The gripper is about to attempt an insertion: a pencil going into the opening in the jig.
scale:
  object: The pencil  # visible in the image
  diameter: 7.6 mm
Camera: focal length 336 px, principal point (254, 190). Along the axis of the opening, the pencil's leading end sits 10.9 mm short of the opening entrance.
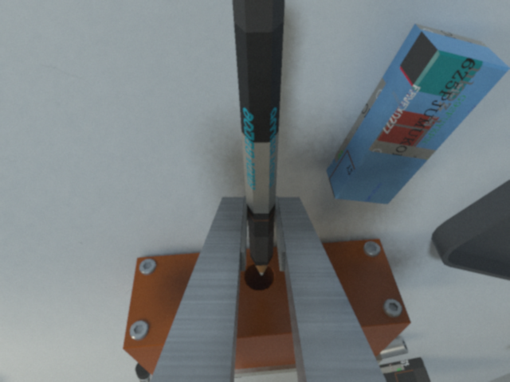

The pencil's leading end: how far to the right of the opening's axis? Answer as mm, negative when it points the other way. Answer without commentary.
0.9
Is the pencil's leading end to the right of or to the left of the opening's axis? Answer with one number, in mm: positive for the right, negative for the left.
0.9
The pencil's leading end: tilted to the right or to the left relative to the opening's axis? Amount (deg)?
right, 0.6°
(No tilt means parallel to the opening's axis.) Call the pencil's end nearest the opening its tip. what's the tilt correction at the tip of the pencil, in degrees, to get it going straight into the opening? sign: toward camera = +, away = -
+2.1°
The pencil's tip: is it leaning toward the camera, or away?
away
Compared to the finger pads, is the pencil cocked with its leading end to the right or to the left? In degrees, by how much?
right, 1.2°
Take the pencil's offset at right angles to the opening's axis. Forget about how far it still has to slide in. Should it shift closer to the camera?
No
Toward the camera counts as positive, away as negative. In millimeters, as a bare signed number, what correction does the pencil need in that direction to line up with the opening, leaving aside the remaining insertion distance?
-4.4
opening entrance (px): (259, 276)
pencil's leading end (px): (261, 273)
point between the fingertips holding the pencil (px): (260, 203)
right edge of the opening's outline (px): (274, 276)
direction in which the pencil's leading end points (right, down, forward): [0.02, 0.61, 0.79]
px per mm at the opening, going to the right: 2.5
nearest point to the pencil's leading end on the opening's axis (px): (259, 263)
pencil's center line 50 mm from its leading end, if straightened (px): (262, 185)
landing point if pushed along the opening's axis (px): (261, 286)
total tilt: 2.2°
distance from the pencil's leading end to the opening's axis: 4.5 mm
